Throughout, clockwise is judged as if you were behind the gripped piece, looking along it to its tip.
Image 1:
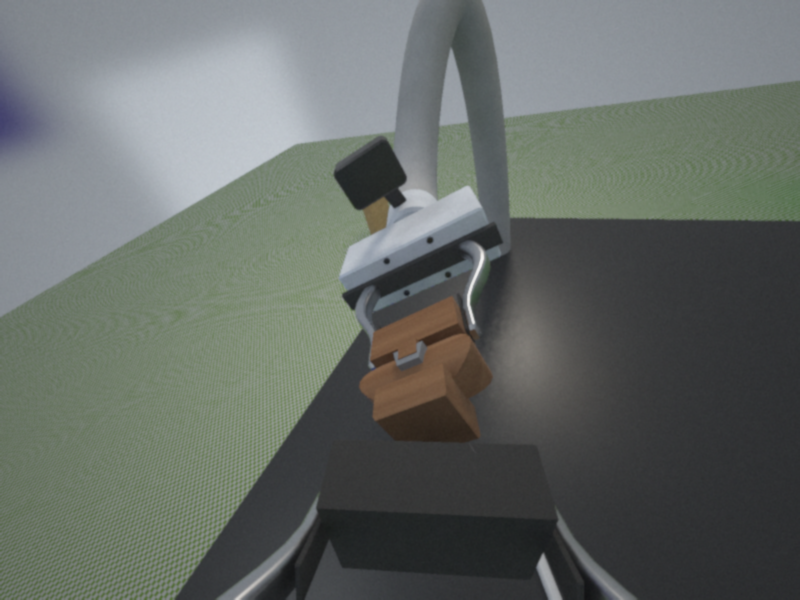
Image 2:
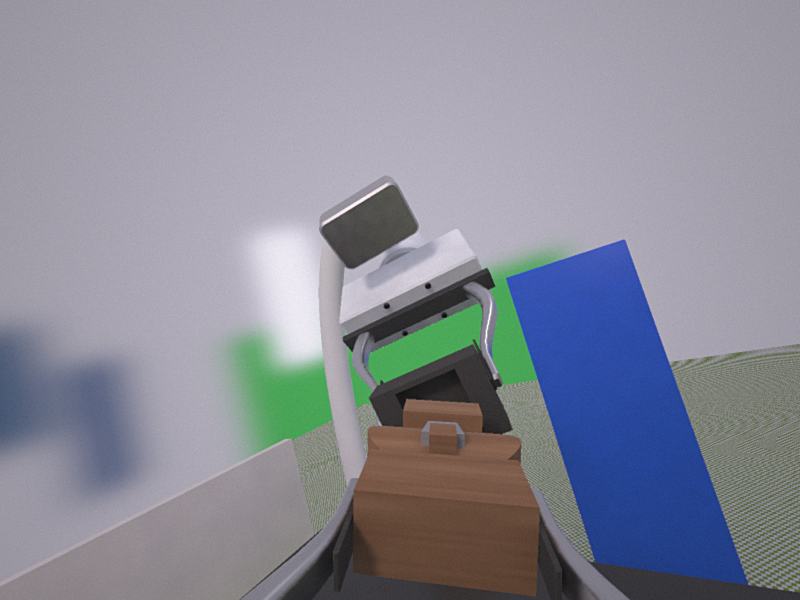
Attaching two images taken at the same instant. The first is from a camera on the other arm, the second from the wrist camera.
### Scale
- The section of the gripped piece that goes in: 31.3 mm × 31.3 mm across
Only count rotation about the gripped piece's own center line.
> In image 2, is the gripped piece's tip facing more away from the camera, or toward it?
away
